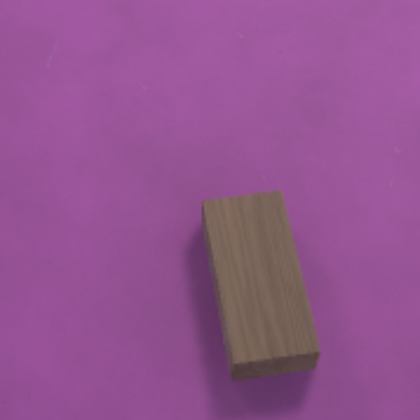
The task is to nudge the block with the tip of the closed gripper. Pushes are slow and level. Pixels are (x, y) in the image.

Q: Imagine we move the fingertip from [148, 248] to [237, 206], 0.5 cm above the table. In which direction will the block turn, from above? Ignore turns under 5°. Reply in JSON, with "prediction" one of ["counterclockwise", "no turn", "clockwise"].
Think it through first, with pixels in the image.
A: In the image, it goes mostly right.
The center of mass is at [257, 282]. Projected to the push's height, it's at [256, 286].
The push's line passes above the center of mass.
Pushing right, above the center of mass, turns it clockwise.
Answer: {"prediction": "clockwise"}
